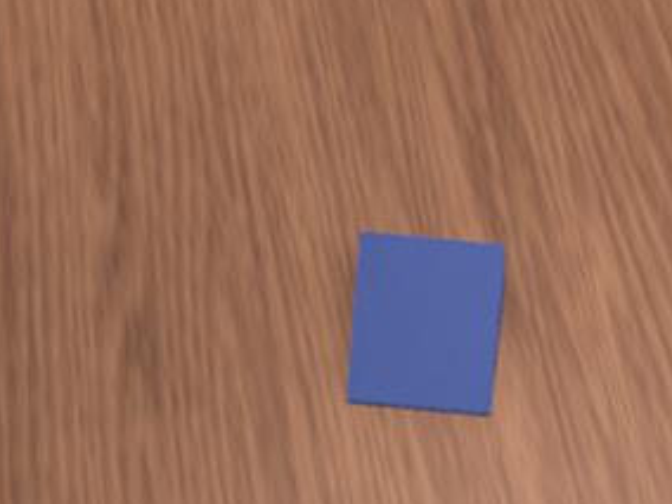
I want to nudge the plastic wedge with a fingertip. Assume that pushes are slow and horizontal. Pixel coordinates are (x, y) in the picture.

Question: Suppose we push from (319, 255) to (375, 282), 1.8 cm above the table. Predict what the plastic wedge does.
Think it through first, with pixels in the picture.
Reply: In the picture, it goes mostly right.
The center of mass is at (429, 313). Projected to the push's height, it's at (428, 304).
The push's line passes through the center of mass.
Pushing right, through the center of mass, slides it with almost no turn.
Answer: It slides along with almost no turn.
